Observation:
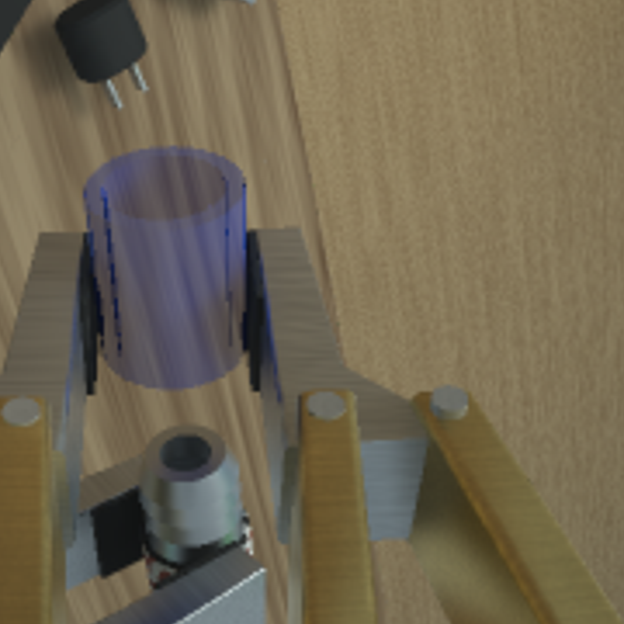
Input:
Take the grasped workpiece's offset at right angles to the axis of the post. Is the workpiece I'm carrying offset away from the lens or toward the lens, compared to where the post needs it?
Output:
It's offset away from the lens.
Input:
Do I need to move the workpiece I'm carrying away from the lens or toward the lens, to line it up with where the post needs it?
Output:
I need to move it toward the lens.
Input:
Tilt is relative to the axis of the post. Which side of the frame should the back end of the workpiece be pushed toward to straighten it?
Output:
Left
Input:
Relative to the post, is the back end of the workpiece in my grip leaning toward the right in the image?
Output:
Yes
